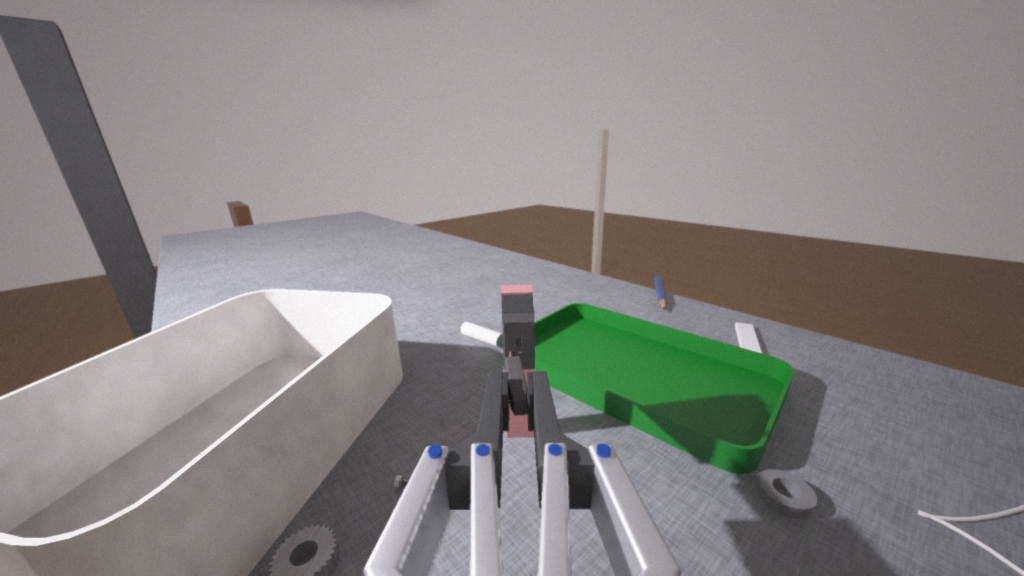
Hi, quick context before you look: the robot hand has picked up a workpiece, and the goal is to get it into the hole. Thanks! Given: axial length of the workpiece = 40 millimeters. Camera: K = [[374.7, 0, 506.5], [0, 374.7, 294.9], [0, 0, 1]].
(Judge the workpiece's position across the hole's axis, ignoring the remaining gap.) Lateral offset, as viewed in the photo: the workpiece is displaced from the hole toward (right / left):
Left
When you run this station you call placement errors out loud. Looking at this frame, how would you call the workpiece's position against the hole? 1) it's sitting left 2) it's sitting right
1
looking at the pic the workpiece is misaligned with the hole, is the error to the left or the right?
to the left
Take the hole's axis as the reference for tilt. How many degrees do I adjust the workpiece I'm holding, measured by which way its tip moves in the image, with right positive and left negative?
5°
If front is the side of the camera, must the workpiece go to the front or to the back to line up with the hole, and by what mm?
To the front, 3.7 mm.
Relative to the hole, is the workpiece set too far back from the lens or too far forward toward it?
Too far back from the lens, 3.7 mm.
